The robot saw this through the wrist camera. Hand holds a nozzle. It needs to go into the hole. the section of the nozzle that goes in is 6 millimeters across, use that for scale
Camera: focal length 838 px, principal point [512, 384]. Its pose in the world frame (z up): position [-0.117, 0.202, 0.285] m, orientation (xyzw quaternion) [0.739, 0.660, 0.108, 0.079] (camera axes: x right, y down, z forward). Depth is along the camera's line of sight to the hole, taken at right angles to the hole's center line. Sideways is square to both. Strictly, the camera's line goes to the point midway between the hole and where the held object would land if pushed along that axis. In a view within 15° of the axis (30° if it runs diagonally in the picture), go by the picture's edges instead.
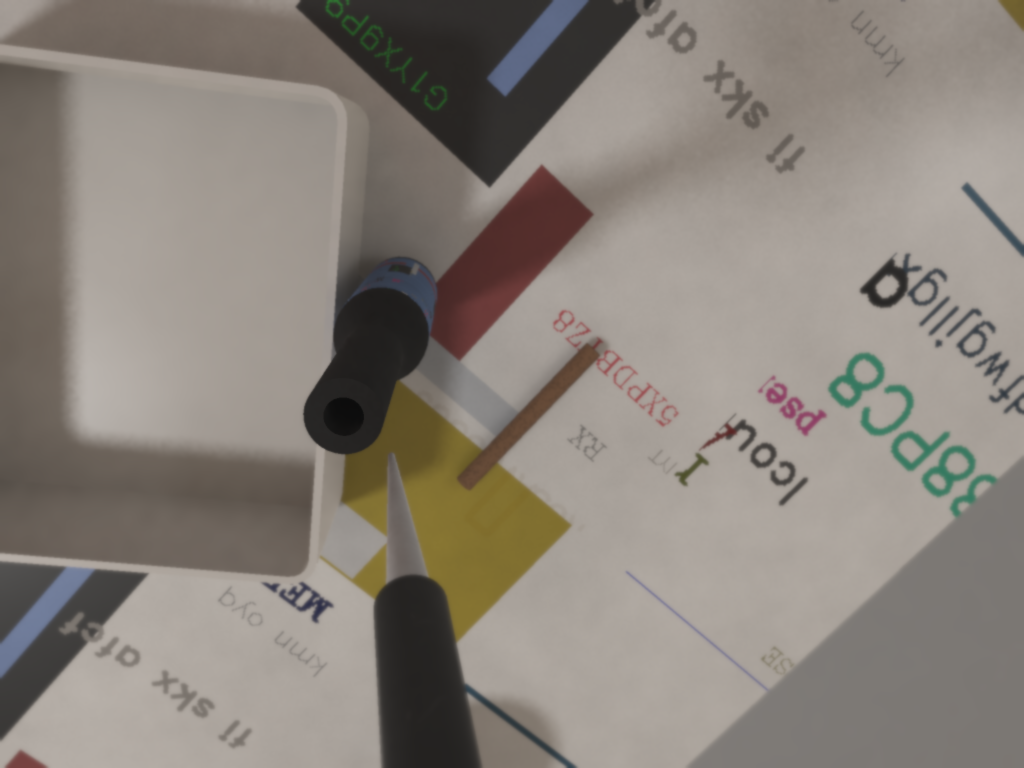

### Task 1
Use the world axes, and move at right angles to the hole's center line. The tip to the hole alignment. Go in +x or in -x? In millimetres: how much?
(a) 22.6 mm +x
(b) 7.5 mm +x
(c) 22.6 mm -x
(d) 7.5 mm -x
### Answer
d

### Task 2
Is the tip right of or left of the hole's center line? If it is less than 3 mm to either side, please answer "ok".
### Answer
right

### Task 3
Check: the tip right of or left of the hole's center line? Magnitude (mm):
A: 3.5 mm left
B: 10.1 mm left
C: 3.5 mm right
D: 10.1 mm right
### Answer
D

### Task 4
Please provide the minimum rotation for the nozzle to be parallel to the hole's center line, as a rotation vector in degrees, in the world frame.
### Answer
[7, -3, 0]

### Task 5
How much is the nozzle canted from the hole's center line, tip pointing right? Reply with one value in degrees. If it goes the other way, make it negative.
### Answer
-8

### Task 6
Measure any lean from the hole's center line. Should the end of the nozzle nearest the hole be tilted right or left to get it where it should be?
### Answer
right

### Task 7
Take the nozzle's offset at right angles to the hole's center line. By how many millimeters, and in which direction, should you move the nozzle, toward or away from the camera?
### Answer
3.4 mm toward the camera

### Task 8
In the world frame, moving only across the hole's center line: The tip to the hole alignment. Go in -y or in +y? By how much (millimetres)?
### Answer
-y, 7.5 mm
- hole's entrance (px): [343, 416]
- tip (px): [391, 455]
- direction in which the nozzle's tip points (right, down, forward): [-0.18, -0.30, 0.94]
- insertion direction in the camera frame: [-0.05, -0.26, 0.96]
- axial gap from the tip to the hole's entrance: 2.1 mm
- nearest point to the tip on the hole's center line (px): [342, 420]
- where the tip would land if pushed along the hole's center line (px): [392, 451]
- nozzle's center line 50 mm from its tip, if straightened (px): [356, 599]
